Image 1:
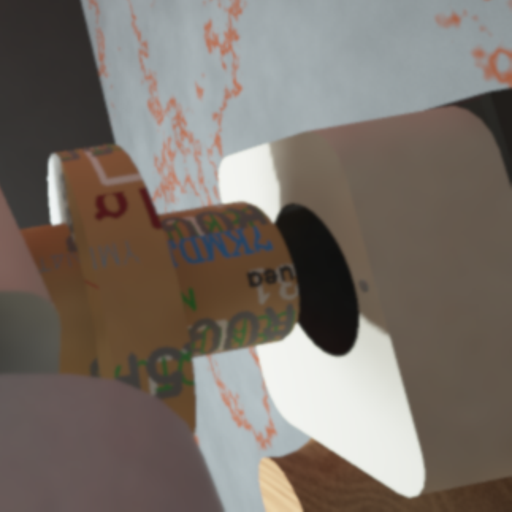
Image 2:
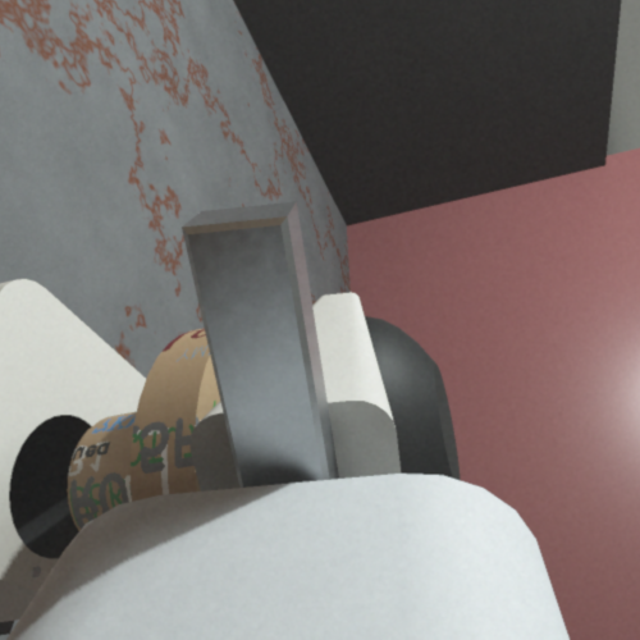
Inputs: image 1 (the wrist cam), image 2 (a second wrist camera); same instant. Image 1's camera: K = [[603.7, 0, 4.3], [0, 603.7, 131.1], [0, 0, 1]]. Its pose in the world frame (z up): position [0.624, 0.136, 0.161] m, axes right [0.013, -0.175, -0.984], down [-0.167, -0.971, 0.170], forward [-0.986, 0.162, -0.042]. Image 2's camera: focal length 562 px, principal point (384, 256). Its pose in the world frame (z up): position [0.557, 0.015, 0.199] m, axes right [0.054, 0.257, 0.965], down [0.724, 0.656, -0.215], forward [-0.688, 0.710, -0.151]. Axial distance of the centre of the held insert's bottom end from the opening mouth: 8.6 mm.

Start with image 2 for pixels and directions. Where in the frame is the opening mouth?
(65, 483)

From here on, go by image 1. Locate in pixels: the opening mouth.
(310, 278)

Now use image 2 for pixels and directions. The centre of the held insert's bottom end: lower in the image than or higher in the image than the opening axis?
lower

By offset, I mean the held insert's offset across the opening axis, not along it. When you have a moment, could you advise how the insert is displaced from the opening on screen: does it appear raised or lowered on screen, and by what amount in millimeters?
Lowered, 1.0 mm

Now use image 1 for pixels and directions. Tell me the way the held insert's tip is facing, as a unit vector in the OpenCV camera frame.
[0.99, -0.16, 0.05]

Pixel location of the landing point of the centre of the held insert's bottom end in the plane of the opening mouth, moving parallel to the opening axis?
(304, 260)

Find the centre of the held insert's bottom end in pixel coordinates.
(262, 268)

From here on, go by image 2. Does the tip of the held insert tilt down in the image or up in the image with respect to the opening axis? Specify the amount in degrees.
up, 1 deg

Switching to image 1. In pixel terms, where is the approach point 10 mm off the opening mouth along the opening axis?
(260, 287)

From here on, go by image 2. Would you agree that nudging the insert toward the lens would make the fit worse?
No

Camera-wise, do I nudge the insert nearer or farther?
nearer

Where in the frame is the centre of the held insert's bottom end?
(110, 479)

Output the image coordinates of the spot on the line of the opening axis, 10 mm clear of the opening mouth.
(105, 476)

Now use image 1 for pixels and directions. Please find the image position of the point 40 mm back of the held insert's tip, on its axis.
(60, 303)

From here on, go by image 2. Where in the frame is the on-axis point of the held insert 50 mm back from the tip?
(326, 444)

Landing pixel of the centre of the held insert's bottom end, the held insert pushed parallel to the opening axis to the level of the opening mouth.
(75, 485)
